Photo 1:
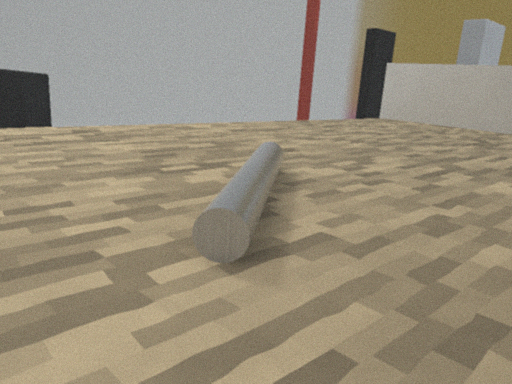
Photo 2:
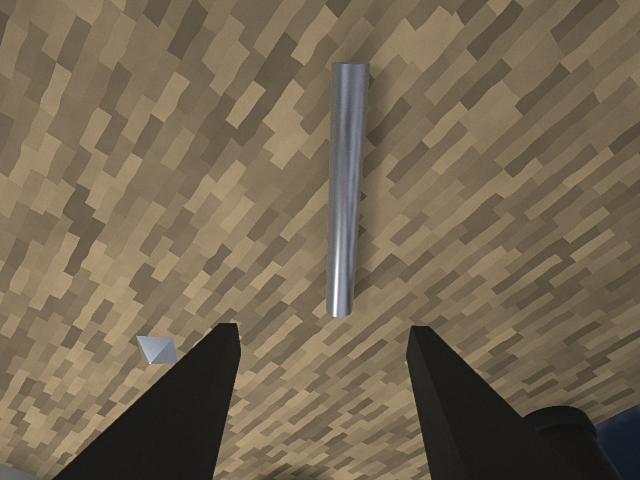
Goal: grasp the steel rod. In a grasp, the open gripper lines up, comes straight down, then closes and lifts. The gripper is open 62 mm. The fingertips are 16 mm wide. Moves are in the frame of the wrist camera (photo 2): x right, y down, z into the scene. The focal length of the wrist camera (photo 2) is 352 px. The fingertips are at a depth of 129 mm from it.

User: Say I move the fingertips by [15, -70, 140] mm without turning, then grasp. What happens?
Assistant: It slips out of the fingers as they lift.

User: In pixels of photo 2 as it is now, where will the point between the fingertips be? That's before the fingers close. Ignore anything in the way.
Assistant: [341, 195]

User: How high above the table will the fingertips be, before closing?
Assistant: 21 mm
